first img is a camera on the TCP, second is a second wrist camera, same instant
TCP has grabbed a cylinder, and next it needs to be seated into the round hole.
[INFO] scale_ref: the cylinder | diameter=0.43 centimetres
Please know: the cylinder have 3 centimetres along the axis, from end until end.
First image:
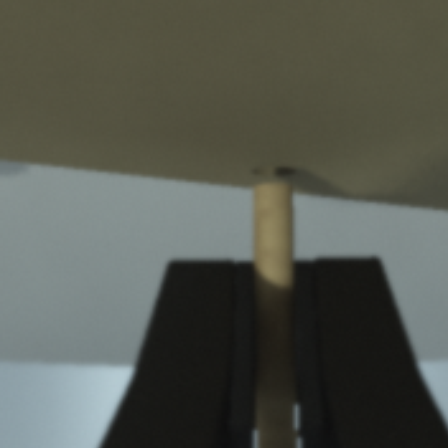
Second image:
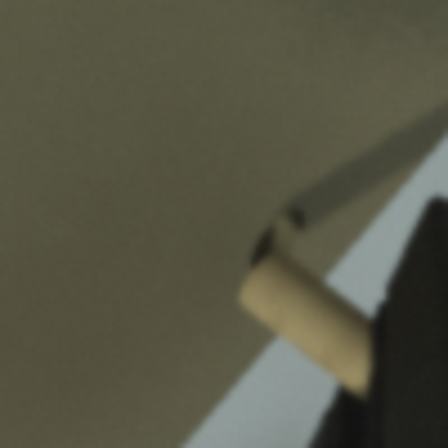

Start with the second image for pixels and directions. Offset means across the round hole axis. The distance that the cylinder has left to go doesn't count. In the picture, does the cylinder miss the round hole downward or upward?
It misses downward in the picture.

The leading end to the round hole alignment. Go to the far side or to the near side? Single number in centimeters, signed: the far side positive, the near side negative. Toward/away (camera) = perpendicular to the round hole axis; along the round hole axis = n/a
+0.4

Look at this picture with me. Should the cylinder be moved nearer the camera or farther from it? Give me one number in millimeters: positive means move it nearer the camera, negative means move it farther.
-4 mm
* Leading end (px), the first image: (272, 187)
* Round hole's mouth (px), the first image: (274, 171)
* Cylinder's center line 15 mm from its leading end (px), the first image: (275, 328)
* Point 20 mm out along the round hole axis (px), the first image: (277, 353)
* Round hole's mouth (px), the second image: (277, 241)
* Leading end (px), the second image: (264, 279)
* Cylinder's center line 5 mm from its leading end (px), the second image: (323, 324)
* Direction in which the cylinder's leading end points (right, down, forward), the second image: [-0.74, -0.59, 0.33]
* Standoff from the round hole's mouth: 0.3 cm
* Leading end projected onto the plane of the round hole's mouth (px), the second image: (233, 255)
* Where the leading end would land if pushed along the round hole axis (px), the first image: (272, 163)
